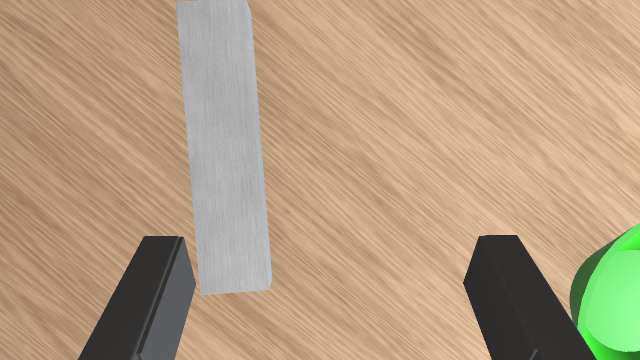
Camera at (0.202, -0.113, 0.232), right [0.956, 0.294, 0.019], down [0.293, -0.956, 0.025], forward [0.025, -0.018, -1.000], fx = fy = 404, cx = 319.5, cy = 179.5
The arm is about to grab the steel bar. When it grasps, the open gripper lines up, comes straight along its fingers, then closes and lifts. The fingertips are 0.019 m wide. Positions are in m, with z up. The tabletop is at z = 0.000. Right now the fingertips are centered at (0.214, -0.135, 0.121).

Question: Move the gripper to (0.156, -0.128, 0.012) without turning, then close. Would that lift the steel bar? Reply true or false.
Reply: true

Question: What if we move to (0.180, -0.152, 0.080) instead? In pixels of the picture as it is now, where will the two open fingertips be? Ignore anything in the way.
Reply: (125, 252) and (330, 251)

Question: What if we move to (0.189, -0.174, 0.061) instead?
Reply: (149, 298) and (331, 297)
